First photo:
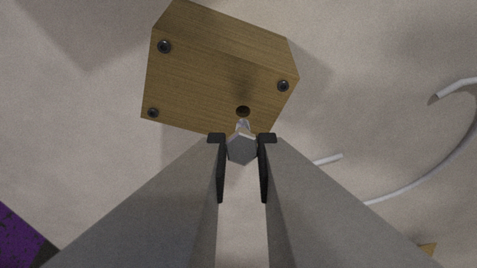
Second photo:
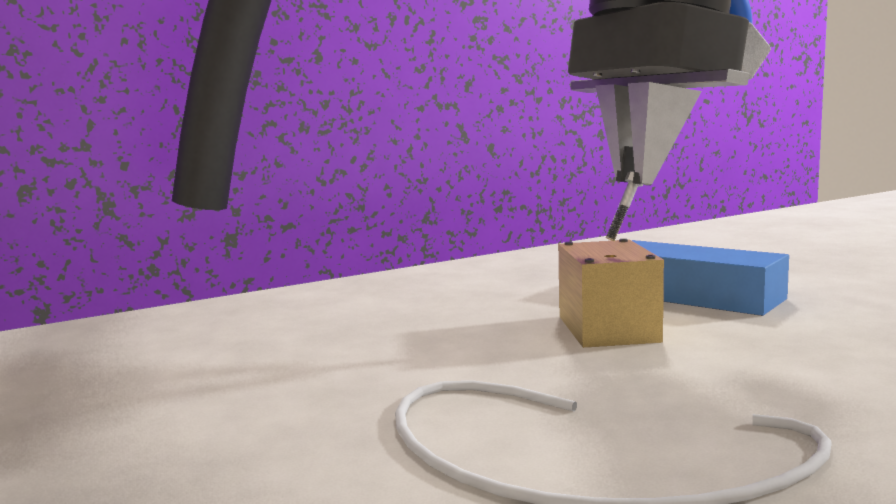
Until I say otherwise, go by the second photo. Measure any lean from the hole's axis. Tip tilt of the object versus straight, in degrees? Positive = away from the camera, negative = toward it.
-18.1°
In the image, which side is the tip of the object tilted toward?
Left
